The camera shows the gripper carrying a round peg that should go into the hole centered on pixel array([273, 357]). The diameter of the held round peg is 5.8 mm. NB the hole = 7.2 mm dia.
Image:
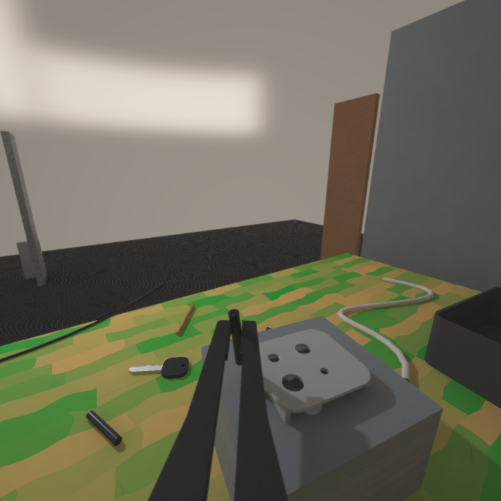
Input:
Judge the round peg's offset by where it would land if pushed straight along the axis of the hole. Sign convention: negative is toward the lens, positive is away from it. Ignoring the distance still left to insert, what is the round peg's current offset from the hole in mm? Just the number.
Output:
-9.4
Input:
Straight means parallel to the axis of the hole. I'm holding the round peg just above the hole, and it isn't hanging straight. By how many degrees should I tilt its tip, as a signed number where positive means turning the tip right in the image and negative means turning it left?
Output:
-4°
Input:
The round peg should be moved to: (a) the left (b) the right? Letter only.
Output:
b
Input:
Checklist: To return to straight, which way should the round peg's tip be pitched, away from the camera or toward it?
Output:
The tip should be pitched 12° toward the camera.
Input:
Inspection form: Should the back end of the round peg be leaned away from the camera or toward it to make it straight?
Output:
The back end should be leaned 12° away from the camera.
